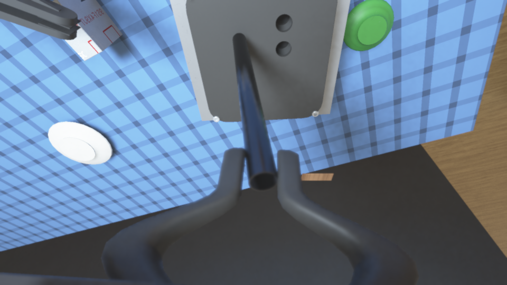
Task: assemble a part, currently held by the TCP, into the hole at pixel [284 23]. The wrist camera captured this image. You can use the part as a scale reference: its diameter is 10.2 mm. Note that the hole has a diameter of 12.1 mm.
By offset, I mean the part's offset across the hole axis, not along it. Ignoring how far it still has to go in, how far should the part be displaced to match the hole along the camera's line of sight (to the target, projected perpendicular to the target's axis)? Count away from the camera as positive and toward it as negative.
-7.8 mm
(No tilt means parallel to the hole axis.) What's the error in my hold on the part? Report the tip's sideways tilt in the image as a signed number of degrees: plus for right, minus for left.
-5.9°
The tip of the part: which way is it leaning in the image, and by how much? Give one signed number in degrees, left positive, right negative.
5.9°
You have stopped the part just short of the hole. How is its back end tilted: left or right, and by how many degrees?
Right, 5.9°
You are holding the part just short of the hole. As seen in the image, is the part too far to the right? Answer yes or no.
No
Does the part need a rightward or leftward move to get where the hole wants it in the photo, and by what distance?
Rightward, 33.3 mm
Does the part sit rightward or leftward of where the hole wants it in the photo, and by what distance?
Leftward, 33.3 mm
